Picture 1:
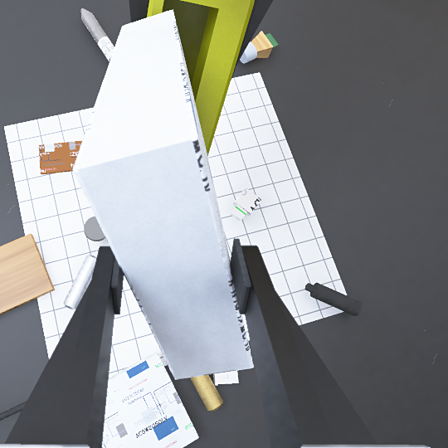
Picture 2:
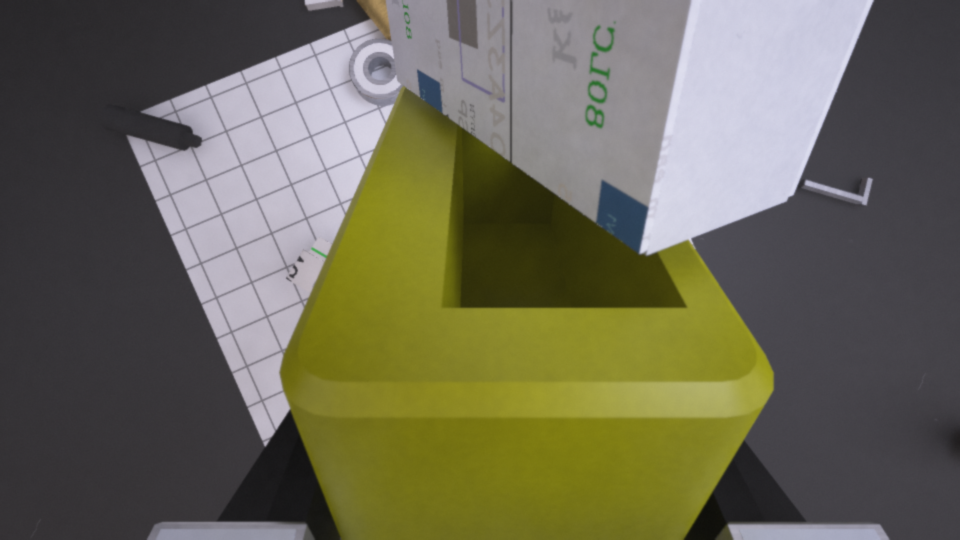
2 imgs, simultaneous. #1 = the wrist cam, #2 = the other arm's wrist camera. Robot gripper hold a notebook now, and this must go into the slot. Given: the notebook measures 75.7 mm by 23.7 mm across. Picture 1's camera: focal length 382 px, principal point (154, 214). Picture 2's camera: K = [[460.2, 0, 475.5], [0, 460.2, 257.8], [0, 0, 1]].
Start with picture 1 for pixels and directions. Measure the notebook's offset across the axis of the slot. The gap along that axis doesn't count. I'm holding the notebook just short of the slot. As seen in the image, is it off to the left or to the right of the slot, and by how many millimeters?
To the left, 2.0 mm
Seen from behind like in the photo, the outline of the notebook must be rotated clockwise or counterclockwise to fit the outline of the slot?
clockwise
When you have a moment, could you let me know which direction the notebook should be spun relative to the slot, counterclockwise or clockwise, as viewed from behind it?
Clockwise
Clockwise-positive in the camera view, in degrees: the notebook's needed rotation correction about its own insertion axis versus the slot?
27°
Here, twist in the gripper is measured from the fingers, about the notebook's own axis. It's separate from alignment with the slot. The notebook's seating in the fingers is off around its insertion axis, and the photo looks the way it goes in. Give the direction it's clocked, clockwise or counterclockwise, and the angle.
counterclockwise, 16°
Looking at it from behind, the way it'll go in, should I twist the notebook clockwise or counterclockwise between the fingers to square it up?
clockwise
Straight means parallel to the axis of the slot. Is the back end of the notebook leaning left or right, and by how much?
Right, 2°
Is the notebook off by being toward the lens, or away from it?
Away from the lens, 4.1 mm.
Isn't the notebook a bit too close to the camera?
No
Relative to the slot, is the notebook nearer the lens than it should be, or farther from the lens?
Farther
